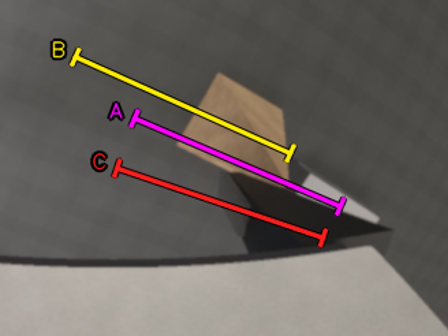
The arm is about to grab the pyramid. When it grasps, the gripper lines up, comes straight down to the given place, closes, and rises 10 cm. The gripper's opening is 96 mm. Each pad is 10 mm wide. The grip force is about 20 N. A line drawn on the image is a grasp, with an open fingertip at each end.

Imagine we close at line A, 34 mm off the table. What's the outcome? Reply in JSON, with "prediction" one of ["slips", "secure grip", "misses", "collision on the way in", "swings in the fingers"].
{"prediction": "secure grip"}
